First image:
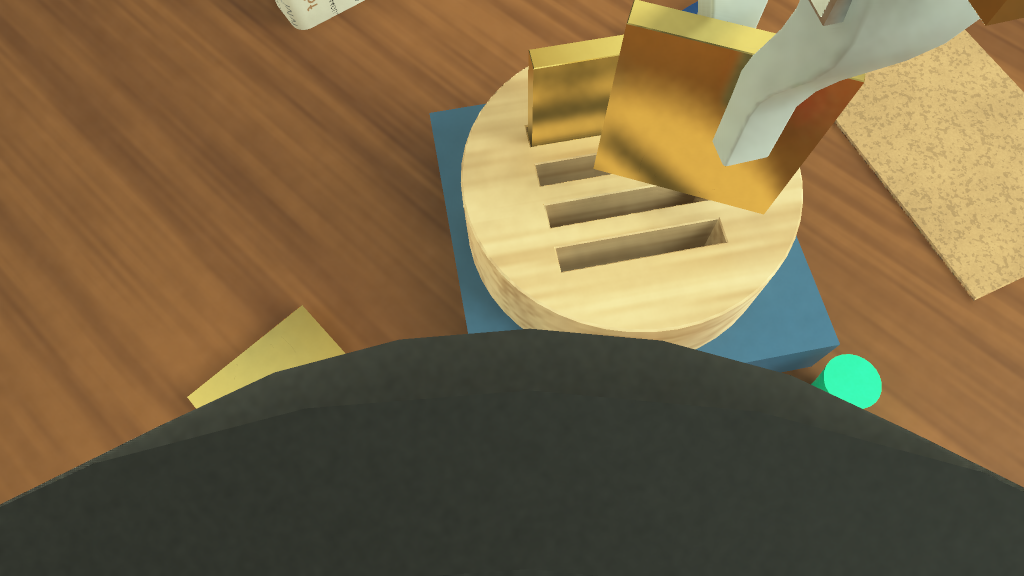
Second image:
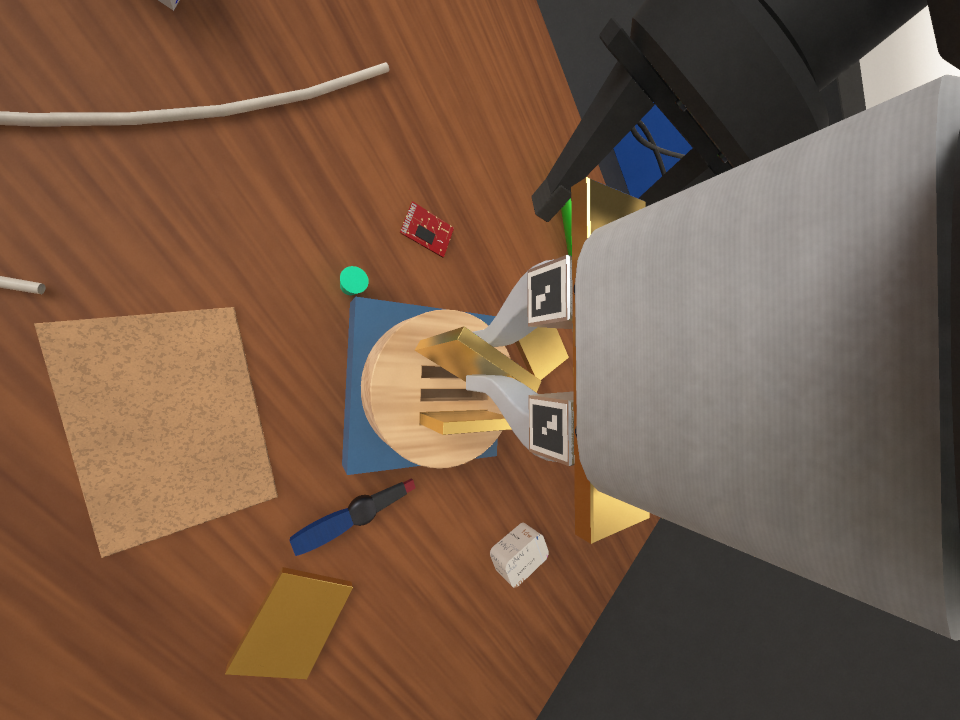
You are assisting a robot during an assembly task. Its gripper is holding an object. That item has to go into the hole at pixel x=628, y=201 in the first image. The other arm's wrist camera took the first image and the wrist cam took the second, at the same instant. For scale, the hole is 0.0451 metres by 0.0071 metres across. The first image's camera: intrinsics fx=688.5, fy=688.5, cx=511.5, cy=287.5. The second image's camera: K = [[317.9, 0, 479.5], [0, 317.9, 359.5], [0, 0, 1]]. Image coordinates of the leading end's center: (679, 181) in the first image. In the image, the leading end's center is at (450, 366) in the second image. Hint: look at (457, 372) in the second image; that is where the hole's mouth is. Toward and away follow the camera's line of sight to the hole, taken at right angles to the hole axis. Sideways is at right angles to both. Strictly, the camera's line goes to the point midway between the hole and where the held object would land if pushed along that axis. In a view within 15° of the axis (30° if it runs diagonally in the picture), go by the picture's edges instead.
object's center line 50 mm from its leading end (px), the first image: (742, 47)
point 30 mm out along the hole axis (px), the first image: (646, 136)
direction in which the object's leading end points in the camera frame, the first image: [-0.01, 0.36, 0.93]
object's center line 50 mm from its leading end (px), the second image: (499, 362)
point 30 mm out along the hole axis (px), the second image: (482, 374)
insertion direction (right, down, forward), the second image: [-0.51, 0.01, 0.86]
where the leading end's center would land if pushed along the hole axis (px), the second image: (441, 366)
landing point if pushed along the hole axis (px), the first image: (670, 206)

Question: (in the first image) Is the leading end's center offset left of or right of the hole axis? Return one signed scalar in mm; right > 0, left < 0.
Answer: 11.2

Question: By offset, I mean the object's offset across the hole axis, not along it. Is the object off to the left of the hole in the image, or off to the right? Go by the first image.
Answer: It's off to the right.

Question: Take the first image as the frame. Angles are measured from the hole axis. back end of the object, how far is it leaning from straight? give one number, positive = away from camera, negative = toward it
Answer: -2°

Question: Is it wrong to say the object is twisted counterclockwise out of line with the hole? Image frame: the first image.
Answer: Yes

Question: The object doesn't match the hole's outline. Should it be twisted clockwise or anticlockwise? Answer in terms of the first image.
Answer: anticlockwise

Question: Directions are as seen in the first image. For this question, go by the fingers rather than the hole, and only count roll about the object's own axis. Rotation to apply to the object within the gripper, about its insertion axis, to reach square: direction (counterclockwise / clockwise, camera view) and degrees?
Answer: counterclockwise, 31°

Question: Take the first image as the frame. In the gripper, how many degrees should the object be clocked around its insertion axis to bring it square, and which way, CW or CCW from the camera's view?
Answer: 31° CCW

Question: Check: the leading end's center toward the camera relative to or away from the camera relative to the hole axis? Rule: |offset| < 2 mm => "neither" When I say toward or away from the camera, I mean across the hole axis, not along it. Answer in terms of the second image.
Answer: toward

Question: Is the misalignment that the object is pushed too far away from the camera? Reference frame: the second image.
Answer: No
